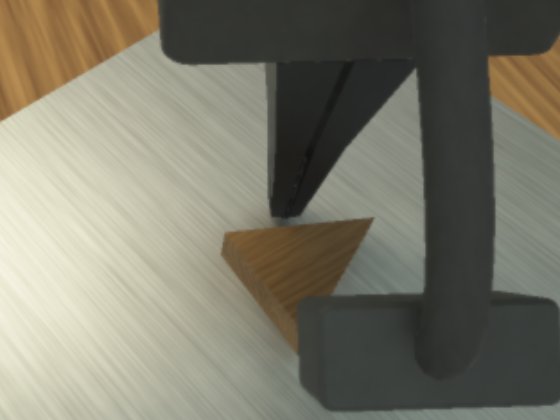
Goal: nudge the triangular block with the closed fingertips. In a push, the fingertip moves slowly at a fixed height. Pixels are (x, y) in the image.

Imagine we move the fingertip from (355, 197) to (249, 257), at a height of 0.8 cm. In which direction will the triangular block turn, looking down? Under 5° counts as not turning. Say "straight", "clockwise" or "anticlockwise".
anticlockwise
